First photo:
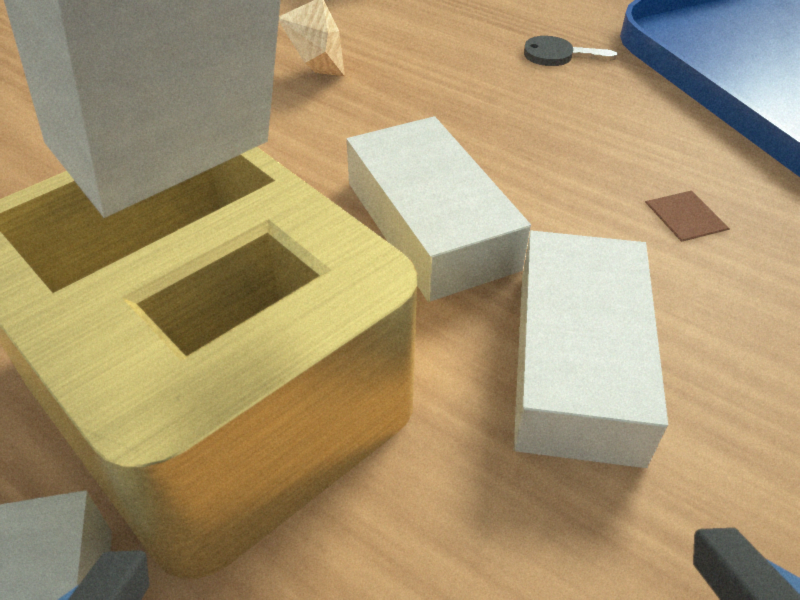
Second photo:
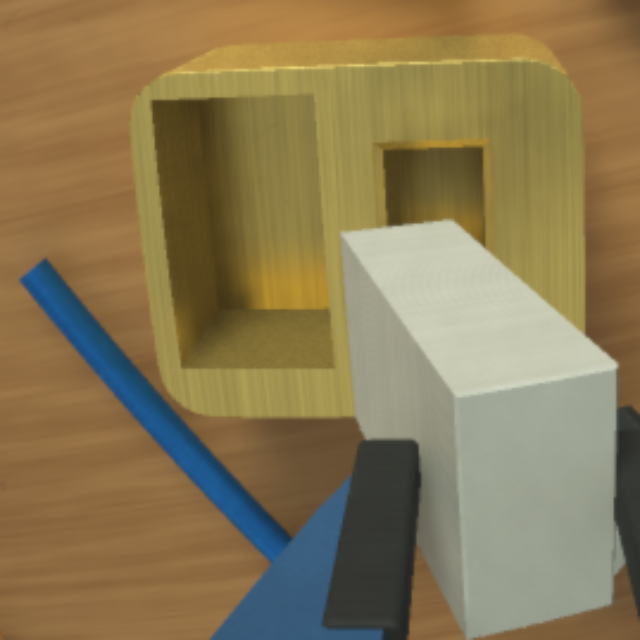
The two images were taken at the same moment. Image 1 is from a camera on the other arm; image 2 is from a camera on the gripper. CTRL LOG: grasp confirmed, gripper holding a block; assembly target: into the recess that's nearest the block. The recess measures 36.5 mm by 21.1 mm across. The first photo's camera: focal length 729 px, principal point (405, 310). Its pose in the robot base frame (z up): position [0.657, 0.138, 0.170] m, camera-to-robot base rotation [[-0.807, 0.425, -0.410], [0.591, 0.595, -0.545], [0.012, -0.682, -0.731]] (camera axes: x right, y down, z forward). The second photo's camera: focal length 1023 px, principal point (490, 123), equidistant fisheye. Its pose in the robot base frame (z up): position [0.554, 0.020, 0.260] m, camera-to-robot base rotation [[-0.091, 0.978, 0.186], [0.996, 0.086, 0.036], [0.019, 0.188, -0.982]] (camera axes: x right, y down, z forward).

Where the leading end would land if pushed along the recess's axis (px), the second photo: (413, 255)
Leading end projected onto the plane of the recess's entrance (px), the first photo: (198, 281)
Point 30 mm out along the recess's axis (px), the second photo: (430, 280)
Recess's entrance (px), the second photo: (435, 233)
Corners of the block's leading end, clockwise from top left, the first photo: (44, 144), (209, 78), (267, 142), (104, 219)
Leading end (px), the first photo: (161, 143)
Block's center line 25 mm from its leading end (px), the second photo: (440, 373)
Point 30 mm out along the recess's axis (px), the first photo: (203, 177)
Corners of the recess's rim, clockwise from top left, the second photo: (381, 151), (482, 148), (488, 311), (391, 314)
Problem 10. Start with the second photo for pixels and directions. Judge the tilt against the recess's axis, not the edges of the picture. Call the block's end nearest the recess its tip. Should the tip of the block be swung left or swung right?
It should be swung right.
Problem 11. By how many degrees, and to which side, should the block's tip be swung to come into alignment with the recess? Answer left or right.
17.2 degrees, right
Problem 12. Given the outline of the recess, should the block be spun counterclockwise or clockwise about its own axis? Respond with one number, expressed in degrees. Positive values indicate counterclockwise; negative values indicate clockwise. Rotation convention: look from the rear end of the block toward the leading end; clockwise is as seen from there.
0.0
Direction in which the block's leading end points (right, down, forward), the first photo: [-0.22, 0.49, 0.84]
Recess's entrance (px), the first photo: (228, 283)
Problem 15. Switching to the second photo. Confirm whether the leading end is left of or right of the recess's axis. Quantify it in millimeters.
4.2 mm left
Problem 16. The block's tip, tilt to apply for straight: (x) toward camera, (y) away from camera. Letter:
x
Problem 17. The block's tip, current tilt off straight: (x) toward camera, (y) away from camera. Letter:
y
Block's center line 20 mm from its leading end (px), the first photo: (153, 63)
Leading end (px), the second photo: (402, 319)
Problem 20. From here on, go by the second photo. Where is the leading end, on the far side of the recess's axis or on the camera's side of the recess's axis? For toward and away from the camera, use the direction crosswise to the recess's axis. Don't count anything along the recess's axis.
Far side
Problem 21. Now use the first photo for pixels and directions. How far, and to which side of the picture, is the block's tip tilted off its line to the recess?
7.2° to the left
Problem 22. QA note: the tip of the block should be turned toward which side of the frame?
Right
